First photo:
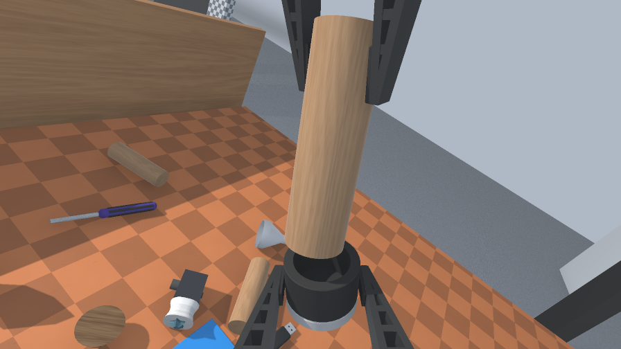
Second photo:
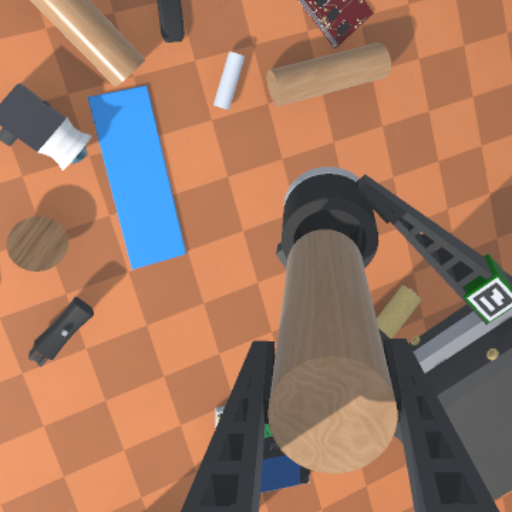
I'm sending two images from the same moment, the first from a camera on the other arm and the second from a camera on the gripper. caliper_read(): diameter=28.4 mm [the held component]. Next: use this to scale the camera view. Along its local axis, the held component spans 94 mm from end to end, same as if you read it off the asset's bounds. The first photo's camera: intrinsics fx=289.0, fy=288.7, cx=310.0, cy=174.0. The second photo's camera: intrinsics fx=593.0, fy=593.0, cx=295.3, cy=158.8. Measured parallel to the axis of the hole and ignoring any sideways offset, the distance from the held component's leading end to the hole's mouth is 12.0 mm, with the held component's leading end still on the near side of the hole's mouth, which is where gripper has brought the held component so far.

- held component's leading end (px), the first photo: (313, 241)
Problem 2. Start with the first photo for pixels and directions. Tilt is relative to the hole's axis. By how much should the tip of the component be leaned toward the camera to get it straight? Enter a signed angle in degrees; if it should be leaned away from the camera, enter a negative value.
-11°
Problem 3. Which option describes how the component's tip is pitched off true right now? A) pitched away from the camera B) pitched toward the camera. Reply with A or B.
B
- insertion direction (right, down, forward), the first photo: [0.01, 0.88, 0.47]
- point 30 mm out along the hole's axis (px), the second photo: (333, 288)
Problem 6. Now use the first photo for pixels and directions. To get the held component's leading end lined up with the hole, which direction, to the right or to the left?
right
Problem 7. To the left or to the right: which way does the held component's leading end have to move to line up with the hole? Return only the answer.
right
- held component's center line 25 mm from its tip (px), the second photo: (326, 292)
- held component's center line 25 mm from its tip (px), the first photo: (322, 192)
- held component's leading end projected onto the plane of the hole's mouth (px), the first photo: (314, 260)
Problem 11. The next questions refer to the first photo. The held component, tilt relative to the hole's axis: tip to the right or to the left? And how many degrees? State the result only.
9° left
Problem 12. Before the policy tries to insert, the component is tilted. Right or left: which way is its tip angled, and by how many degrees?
Left, 9 degrees
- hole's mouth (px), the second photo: (330, 241)
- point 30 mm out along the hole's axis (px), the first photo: (322, 209)
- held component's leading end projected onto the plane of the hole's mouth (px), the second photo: (324, 248)
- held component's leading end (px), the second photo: (324, 265)
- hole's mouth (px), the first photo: (321, 259)
